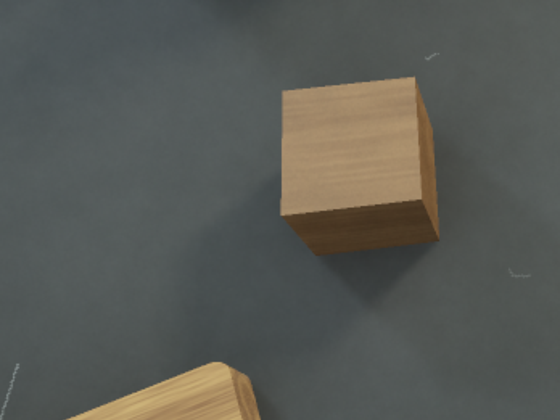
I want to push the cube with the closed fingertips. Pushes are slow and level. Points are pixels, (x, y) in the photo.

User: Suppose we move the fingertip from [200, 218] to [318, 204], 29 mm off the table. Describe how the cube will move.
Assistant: It slides, and turns counterclockwise by about 25° (seen from above).

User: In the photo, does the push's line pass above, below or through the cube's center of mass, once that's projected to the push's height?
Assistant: Below it

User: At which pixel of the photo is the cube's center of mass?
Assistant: [363, 168]

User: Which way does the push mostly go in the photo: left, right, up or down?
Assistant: right
